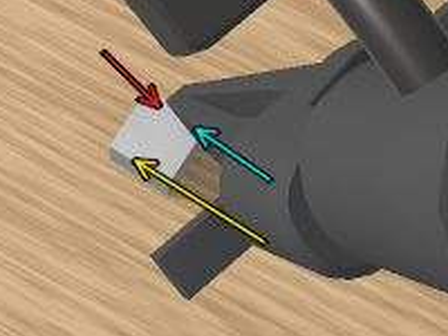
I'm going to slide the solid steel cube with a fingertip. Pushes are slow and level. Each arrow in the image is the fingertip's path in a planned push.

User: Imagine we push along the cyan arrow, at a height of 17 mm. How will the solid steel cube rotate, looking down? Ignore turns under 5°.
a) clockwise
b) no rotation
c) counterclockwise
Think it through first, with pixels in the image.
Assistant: The push goes from [270, 180] to [197, 129].
In the image, it goes mostly left.
The center of mass is at [157, 142].
The push's line passes above the center of mass.
Pushing left, above the center of mass, turns it counterclockwise.
Answer: c
